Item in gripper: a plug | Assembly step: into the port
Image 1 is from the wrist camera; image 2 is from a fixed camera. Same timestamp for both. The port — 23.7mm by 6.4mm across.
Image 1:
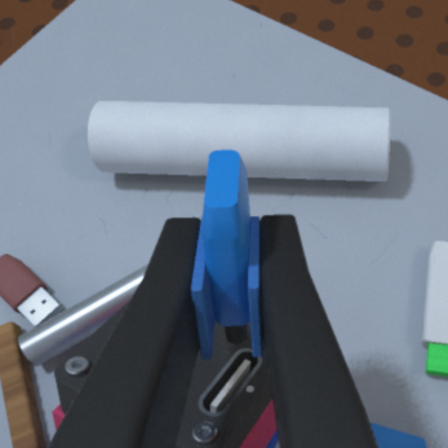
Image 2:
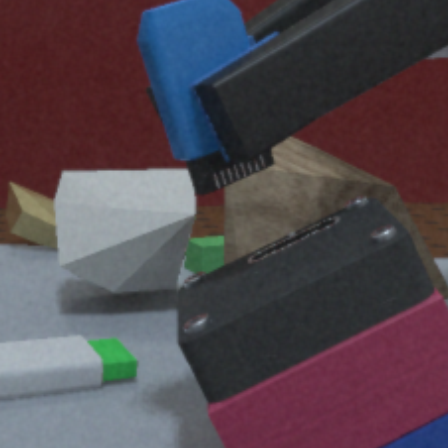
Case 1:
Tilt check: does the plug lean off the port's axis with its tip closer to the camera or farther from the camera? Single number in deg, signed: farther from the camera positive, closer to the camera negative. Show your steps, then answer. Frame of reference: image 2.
If it were straight, the plug would be seen about 81° from end-on
It's seen about 77° from end-on
Its tail end leans 81 - 77 = 4° closer to the camera, so its tip points farther from the camera
=> 4

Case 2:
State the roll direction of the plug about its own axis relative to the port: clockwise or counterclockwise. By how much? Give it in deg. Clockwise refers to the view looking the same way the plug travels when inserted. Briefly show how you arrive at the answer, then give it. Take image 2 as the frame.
Across its tip, its midline runs from x=197, y=195 to x=272, y=162
Matched to the port, that would run from x=191, y=192 to x=280, y=165
So it's rolled about 29° counterclockwise
=> 29° counterclockwise

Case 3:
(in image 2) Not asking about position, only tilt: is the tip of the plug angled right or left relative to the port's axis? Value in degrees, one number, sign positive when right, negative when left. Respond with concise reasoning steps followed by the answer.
Tip at x=236, y=178
30 mm back along its center line: x=200, y=63
If it were straight, that would be at x=183, y=68
The difference has a component of 18.4 px right
At about 4.19 px/mm, that's 18.4 / 4.19 = 4.4 mm
Its tail end leans asin(4.4 / 30) = 8° that way, so its tip points left
=> -8
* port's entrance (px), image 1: x=231, y=380
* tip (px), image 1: x=237, y=309
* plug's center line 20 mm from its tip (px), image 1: x=232, y=258
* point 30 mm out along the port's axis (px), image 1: x=238, y=305
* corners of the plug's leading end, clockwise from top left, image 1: x=228, y=278, x=249, y=277, x=247, y=343, x=225, y=344
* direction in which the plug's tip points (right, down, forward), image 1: [-0.04, 0.71, 0.71]
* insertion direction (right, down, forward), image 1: [-0.16, 0.77, 0.62]
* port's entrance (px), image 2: x=294, y=239
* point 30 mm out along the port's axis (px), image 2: x=244, y=134
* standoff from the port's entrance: 21.1 mm
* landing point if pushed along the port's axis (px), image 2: x=272, y=253
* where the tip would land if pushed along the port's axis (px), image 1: x=233, y=360

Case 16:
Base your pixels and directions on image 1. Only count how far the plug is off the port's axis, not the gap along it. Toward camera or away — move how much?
7.3 mm toward the camera.

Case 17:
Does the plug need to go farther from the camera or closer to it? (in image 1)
Closer to the camera, by 7.3 mm.

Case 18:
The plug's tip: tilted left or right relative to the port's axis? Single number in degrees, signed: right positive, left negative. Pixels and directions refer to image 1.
7
